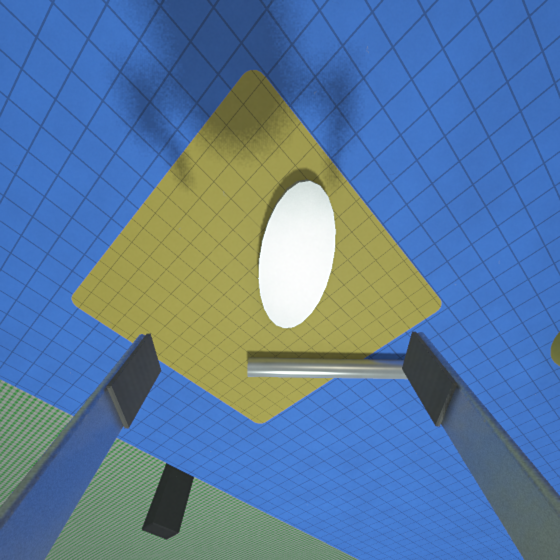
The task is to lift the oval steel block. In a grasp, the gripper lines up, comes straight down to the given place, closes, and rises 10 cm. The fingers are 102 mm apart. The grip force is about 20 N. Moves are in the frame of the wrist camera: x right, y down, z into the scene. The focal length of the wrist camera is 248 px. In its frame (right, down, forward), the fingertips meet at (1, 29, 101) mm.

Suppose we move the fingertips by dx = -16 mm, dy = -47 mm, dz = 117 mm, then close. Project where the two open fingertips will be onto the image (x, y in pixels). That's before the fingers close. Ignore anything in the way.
(204, 260) and (320, 259)

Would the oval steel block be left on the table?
Yes.
